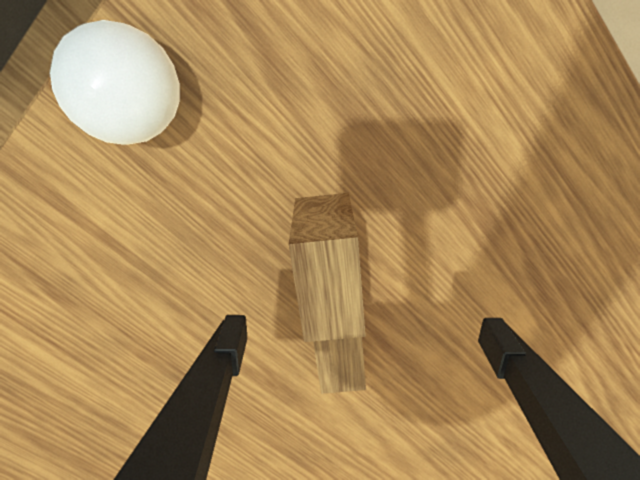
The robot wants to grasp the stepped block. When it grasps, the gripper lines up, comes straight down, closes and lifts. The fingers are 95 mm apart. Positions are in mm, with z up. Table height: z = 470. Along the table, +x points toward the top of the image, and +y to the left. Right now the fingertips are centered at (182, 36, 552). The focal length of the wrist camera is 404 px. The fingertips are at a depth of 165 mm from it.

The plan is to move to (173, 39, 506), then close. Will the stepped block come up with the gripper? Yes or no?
Yes
